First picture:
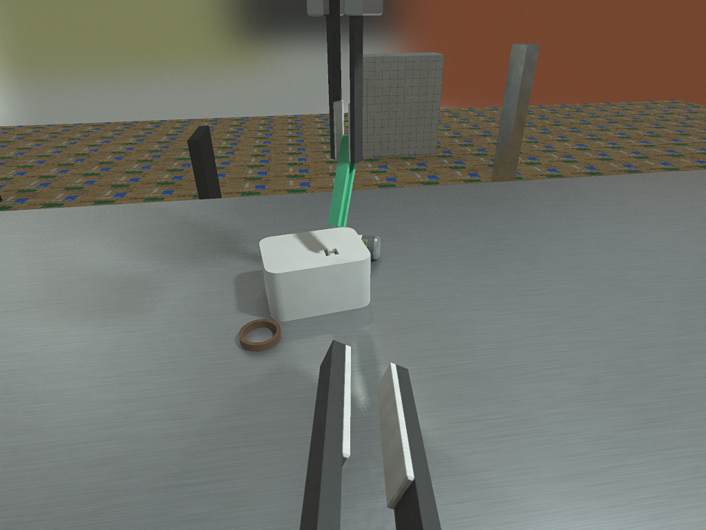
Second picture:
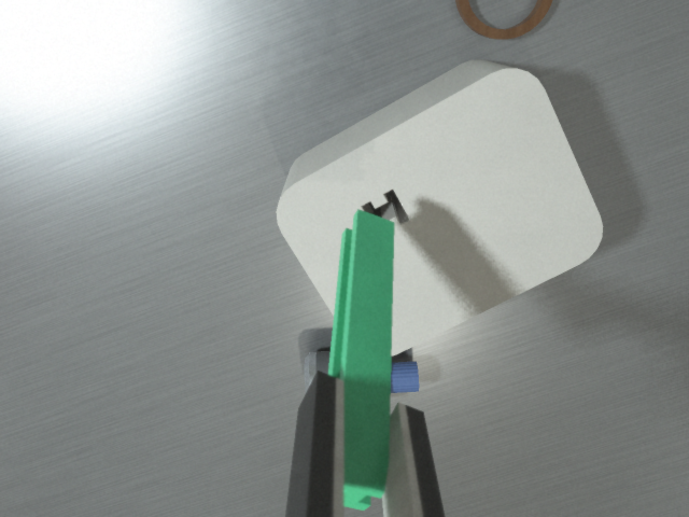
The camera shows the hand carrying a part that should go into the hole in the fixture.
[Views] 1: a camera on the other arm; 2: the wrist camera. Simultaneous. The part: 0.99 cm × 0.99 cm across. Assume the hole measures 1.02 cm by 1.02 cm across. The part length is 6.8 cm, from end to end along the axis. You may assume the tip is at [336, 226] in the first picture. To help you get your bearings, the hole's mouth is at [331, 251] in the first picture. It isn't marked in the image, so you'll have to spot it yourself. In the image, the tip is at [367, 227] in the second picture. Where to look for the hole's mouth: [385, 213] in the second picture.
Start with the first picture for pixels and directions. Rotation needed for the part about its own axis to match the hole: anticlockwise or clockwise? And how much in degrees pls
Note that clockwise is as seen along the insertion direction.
Clockwise, 36°
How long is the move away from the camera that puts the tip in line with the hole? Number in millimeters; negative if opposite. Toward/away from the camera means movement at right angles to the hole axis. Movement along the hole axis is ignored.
5
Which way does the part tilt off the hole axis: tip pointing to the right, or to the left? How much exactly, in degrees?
Left, 12°
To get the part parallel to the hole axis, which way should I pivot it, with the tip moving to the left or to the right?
Right
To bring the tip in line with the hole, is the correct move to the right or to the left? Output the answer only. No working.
Left
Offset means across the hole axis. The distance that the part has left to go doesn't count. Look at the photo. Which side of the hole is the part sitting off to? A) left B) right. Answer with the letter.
B
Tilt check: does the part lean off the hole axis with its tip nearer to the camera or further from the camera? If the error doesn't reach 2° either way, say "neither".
Nearer
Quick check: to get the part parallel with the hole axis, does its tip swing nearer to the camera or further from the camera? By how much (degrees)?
Further, 26°
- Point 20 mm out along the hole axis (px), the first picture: [330, 229]
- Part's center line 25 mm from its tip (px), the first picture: [342, 193]
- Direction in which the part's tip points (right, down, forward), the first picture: [-0.17, 0.98, 0.06]
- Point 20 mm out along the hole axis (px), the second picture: [390, 234]
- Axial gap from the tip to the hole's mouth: 25 mm
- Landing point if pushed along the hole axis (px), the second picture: [364, 201]
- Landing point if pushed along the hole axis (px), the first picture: [337, 254]
